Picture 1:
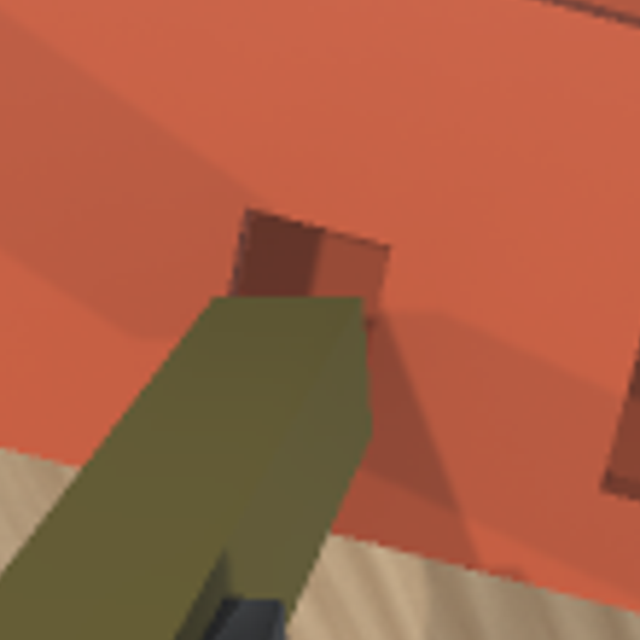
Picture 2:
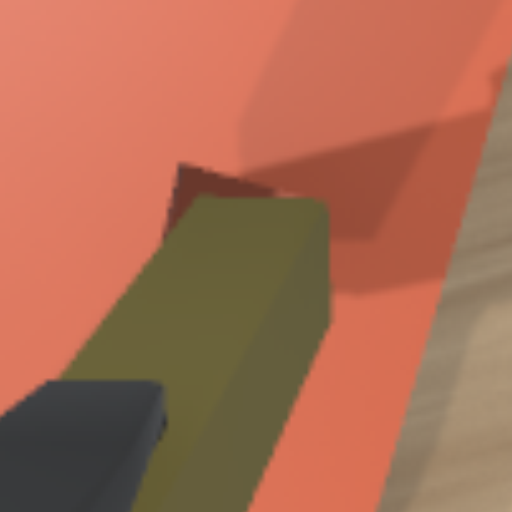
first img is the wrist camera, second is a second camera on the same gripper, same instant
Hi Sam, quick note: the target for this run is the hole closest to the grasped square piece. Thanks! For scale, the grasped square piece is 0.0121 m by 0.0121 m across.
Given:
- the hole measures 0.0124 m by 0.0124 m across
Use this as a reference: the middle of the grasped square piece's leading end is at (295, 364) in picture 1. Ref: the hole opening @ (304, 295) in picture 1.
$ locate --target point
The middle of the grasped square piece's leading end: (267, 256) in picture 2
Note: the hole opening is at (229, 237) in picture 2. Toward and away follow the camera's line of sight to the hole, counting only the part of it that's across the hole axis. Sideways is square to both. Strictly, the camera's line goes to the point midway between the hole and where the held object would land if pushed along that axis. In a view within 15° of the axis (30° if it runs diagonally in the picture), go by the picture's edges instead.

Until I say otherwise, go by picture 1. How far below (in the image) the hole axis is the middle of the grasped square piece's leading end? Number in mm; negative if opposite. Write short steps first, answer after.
Tip at (295, 364), hole at (304, 295)
Gap along the axis ≈ 4.5 mm
Pushed straight in, it lands at (307, 345)
Its miss has a component of 49.9 px down in the image
Scale that way ≈ 11.24 px/mm
Offset = 49.9 / 11.24 = 4.4 mm
Final answer: +4.4
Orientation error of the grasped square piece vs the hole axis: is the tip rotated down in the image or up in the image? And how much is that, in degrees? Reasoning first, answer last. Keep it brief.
Tip at (295, 364)
30 mm back along its center line: (210, 509)
If it were straight, that would be at (199, 519)
The difference has a component of 10.1 px up in the image
At about 13.21 px/mm, that's 10.1 / 13.21 = 0.8 mm
Its back end leans asin(0.8 / 30) = 2° that way, so its tip points down in the image
Final answer: down, 2°
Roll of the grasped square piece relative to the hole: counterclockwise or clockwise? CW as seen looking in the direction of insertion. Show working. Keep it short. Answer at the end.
Across its tip, its midline runs from (229, 364) to (361, 363)
Matched to the hole, that would run from (230, 347) to (360, 380)
So it's rolled about 16° counterclockwise
Final answer: counterclockwise
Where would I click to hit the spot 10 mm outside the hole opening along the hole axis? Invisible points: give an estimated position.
(276, 336)
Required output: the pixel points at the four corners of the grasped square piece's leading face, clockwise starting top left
(223, 301), (356, 299), (366, 425), (235, 426)
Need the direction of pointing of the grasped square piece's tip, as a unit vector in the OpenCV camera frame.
[0.01, -0.35, 0.94]
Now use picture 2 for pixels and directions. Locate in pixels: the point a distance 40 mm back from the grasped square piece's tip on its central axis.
(160, 437)
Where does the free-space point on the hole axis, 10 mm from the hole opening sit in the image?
(208, 276)
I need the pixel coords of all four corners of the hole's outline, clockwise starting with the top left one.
(179, 161), (306, 197), (277, 311), (152, 277)
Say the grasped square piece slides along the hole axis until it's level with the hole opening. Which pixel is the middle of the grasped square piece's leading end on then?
(275, 240)
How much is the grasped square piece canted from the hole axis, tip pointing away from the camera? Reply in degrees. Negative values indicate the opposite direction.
+1
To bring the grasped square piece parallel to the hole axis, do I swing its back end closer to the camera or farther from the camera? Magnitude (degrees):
farther, 1°
